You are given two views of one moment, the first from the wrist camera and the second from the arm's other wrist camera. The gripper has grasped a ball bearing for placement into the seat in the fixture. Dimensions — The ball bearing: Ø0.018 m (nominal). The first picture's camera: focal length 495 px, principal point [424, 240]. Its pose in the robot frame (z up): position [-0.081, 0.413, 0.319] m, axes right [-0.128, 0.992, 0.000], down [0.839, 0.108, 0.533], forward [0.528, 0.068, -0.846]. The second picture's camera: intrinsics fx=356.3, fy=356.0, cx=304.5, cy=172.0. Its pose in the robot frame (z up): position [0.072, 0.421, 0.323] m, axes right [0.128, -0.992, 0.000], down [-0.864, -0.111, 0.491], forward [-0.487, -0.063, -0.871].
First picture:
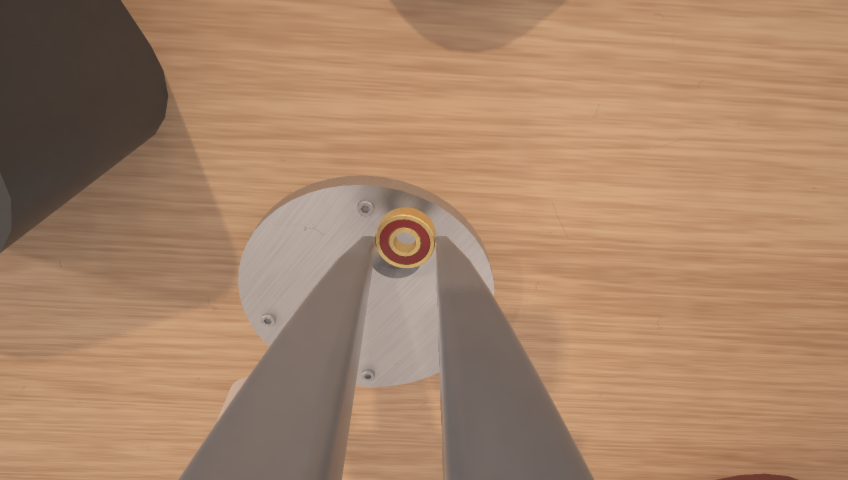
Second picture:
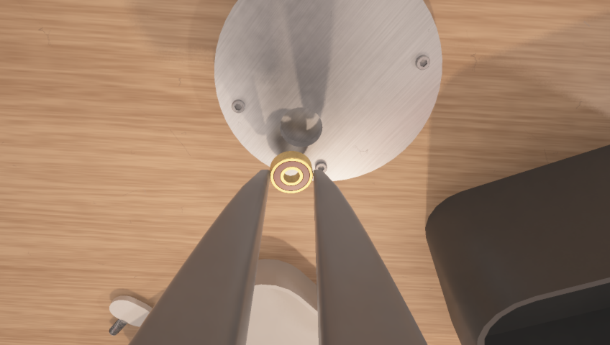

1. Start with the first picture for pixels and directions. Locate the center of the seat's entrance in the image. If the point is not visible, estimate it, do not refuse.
[395, 256]
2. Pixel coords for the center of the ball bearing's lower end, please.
[406, 234]
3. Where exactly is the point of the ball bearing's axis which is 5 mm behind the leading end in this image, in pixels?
[404, 241]
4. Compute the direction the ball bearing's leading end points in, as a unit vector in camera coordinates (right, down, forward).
[0.08, -0.46, 0.89]
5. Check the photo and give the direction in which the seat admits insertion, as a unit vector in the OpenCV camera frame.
[0.00, -0.53, 0.85]
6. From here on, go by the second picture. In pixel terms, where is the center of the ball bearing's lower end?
[291, 169]
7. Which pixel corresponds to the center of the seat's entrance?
[301, 127]
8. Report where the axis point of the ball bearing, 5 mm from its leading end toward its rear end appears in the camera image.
[291, 175]
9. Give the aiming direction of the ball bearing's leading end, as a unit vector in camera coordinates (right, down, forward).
[-0.08, -0.56, 0.82]
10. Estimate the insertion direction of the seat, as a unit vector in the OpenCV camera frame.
[0.00, -0.49, 0.87]
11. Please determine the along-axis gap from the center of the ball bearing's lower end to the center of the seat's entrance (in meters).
0.0098
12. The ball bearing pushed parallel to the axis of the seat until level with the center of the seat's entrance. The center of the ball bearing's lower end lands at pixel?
[291, 158]
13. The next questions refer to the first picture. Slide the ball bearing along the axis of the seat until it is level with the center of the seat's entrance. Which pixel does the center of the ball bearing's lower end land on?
[407, 218]
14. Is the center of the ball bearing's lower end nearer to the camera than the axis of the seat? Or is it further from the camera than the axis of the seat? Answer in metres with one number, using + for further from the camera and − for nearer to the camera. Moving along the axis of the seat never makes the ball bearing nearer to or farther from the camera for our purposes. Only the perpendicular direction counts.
-0.0152
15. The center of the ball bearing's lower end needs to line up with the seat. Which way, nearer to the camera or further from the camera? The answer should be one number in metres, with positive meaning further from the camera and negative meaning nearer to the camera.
+0.0152
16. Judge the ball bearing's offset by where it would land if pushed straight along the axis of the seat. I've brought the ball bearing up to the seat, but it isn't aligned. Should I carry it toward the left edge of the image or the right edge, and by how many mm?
The left edge, 3.0 mm
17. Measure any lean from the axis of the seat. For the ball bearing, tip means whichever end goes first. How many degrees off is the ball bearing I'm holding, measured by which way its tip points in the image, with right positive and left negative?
5°
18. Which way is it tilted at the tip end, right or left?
right
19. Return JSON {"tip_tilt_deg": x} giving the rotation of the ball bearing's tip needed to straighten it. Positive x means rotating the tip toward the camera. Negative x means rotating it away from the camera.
{"tip_tilt_deg": 4}
